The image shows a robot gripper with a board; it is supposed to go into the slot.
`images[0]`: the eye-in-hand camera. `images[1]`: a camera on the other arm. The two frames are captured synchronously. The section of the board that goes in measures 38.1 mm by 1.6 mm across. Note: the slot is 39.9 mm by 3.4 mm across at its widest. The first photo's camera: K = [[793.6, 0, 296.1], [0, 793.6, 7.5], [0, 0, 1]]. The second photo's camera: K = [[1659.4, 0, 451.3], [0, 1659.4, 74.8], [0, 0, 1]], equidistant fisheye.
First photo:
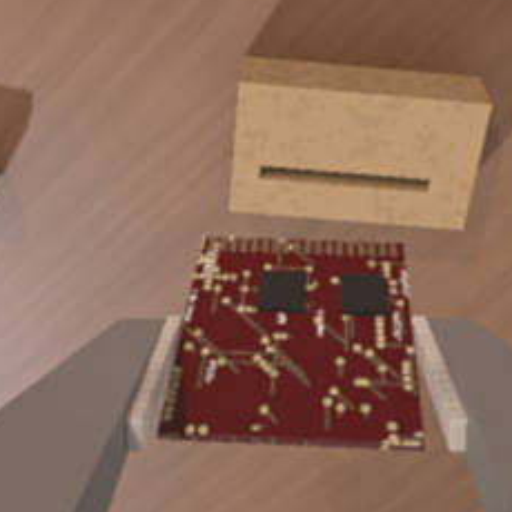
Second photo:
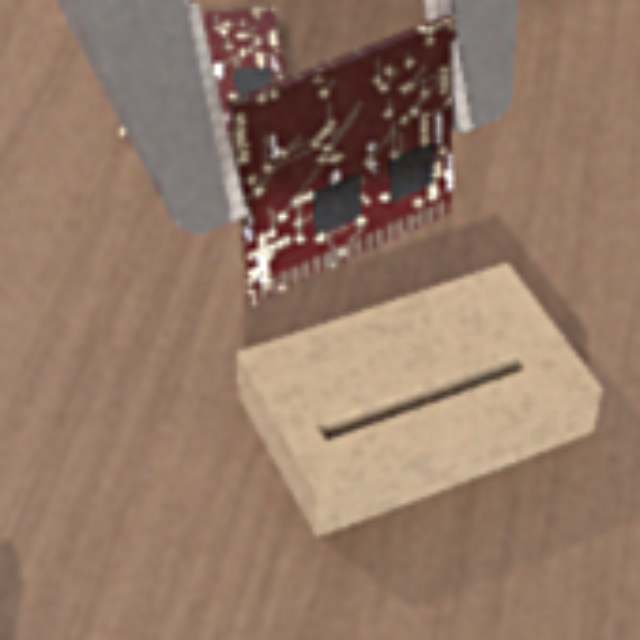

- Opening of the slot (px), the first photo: (345, 179)
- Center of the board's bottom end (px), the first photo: (302, 242)
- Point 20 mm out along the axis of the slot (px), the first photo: (350, 236)
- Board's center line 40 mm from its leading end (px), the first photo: (290, 427)
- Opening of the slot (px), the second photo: (424, 396)
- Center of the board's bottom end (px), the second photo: (351, 255)
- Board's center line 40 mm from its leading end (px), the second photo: (344, 69)
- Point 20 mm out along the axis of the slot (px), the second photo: (430, 321)
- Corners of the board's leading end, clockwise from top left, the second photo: (247, 297), (445, 209), (450, 214), (252, 303)
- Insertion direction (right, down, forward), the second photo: [-0.06, 0.77, 0.63]
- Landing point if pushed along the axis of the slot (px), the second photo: (347, 383)
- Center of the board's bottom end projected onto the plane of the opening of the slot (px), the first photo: (301, 145)
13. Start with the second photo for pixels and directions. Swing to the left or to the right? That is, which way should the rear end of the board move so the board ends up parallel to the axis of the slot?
Right
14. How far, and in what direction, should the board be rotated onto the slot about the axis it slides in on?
6 degrees clockwise
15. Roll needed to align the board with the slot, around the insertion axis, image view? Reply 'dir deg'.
cw 6
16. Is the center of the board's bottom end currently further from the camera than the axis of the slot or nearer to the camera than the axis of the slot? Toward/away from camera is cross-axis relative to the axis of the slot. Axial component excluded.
Further
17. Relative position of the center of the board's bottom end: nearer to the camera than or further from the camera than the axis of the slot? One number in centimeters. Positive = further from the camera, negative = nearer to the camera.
0.21
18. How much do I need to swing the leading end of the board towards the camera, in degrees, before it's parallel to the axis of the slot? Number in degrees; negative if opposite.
1
